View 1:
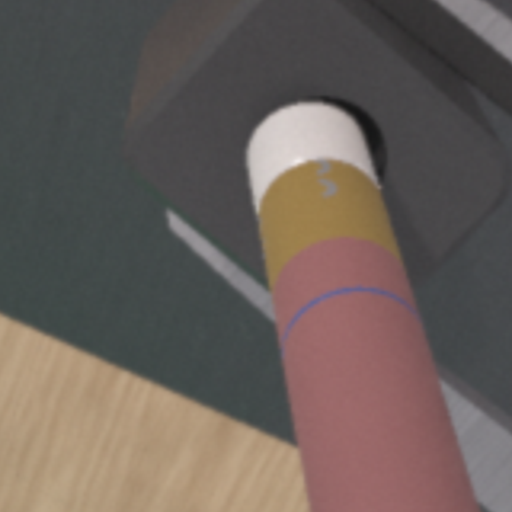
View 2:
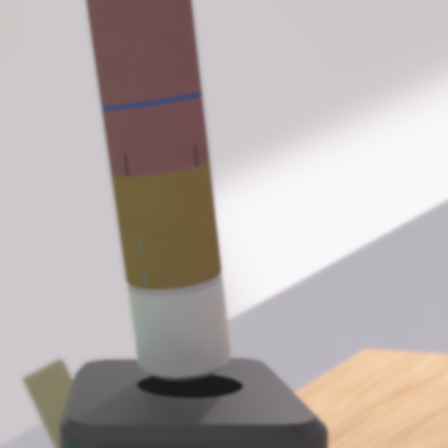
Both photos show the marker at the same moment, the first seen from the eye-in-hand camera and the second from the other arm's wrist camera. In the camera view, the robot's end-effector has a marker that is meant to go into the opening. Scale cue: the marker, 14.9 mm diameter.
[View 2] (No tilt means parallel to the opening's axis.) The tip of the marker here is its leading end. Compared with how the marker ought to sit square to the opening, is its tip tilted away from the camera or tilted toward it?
Away from the camera

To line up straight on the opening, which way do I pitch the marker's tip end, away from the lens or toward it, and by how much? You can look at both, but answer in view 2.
Toward the lens, 12°

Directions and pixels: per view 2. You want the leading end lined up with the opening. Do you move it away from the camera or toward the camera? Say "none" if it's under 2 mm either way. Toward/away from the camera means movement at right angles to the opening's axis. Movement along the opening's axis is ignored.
Toward

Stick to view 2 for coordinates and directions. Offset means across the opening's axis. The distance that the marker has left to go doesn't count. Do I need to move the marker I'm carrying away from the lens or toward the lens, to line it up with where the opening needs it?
I need to move it toward the lens.
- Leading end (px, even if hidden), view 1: (305, 151)
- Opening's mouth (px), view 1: (323, 157)
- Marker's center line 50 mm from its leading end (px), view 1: (366, 401)
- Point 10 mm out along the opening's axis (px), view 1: (328, 182)
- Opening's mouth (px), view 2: (189, 384)
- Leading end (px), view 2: (184, 362)
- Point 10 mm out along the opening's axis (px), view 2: (187, 320)
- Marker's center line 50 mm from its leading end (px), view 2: (143, 40)
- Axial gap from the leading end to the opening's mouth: 3 mm
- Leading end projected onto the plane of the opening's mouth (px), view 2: (185, 380)
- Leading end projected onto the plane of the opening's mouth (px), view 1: (304, 145)

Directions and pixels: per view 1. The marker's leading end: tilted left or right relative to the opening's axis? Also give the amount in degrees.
Left, 2°

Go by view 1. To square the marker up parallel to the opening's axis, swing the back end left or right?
Left
